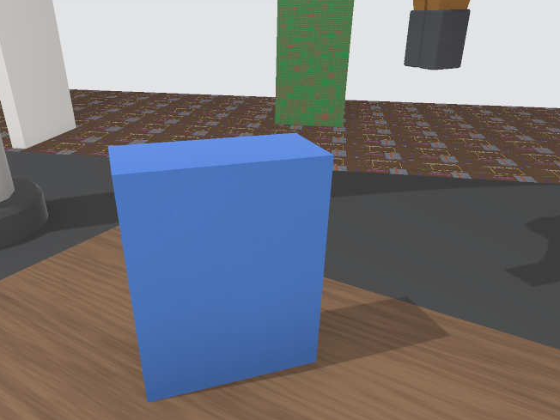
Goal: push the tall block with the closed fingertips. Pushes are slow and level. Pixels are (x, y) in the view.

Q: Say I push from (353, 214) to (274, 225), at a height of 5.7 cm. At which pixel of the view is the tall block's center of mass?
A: (222, 265)

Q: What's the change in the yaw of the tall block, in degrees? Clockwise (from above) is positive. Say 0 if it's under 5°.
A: 0
